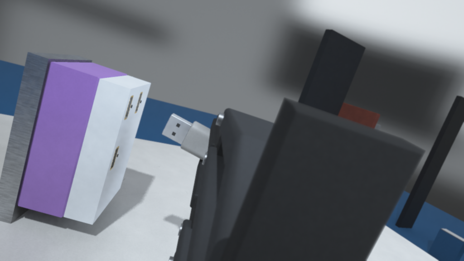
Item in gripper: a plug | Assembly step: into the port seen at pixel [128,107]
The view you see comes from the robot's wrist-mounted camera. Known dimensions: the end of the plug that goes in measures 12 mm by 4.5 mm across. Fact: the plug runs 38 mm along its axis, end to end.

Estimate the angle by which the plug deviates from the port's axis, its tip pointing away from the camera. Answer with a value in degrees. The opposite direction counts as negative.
+2
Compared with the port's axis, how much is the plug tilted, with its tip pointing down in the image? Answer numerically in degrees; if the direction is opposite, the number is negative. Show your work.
Tip at [167, 123]
20 mm back along its center line: [200, 141]
If it were straight, that would be at [203, 135]
The difference has a component of 6.9 px down in the image
At about 1.86 px/mm, that's 6.9 / 1.86 = 3.7 mm
Its tail end leans asin(3.7 / 20) = 11° that way, so its tip points up in the image
Answer: -11
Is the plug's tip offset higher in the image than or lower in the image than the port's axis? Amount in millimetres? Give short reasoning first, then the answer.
Tip at [167, 123], port at [128, 107]
Gap along the axis ≈ 23.6 mm
Pushed straight in, it lands at [123, 109]
Its miss has a component of 3.4 px down in the image
Scale that way ≈ 1.86 px/mm
Offset = 3.4 / 1.86 = 1.8 mm
Answer: Lower, 1.8 mm
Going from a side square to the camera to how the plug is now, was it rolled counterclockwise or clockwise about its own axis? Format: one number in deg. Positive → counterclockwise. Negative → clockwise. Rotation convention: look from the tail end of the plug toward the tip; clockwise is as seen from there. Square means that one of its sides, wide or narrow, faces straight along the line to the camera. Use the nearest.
+18
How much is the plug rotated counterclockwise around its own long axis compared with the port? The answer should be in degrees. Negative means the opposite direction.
+4
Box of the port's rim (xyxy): [124, 96, 132, 118]
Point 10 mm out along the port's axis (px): [146, 113]
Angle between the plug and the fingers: 85°
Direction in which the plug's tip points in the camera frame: [-0.88, -0.48, -0.07]
